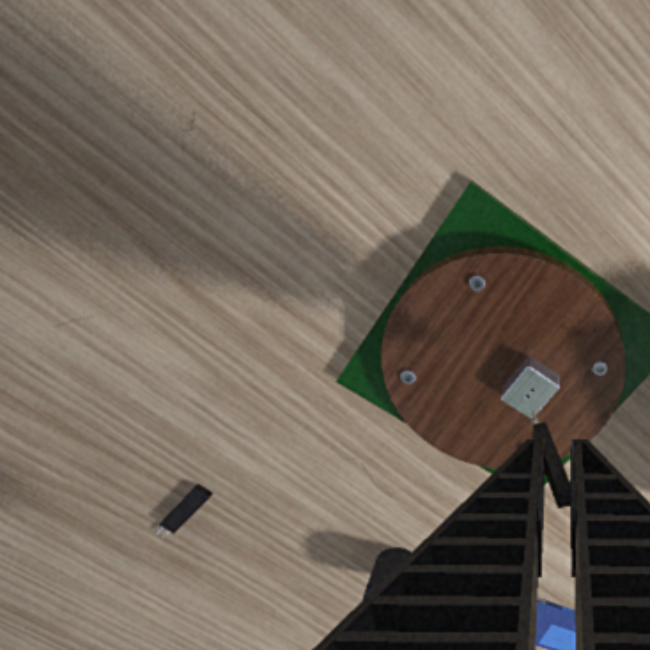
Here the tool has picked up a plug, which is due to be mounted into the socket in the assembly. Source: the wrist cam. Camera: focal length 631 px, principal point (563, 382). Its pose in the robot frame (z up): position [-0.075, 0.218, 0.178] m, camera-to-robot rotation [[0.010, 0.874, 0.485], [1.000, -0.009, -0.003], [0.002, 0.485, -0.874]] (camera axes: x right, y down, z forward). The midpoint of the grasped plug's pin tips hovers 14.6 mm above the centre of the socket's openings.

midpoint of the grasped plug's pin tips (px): (532, 415)
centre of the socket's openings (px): (530, 393)
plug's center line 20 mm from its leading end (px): (553, 469)
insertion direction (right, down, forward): [0.00, -0.49, 0.87]
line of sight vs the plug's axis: 46 degrees
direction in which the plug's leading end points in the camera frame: [-0.30, -0.63, 0.72]
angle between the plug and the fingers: 21 degrees
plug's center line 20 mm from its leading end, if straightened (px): (529, 458)
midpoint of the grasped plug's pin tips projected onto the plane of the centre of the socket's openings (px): (534, 389)
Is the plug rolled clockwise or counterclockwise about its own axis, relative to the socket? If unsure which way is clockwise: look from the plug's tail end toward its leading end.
counterclockwise
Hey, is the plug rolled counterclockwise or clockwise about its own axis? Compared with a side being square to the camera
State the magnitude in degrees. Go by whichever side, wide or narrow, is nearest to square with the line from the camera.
Can't tell exactly from this view: probably between 40 degrees clockwise and 3 degrees counterclockwise. A closer look or another angle would help.
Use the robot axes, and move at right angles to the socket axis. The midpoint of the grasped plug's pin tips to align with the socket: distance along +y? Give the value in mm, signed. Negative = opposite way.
-1.5
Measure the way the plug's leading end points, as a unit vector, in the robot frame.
[-0.21, -0.29, -0.93]
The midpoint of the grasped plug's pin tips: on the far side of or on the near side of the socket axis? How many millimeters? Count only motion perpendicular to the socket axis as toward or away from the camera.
near side, 1.7 mm
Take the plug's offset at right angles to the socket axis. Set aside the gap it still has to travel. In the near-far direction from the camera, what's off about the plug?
It's too near the camera.
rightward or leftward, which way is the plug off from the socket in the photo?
rightward
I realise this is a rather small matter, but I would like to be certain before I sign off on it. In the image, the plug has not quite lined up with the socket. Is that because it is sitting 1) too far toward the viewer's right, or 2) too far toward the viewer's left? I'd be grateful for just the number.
1
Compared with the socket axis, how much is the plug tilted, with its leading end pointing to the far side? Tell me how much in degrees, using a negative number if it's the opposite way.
-11
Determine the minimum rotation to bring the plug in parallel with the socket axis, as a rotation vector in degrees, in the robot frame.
[17, -12, 0]
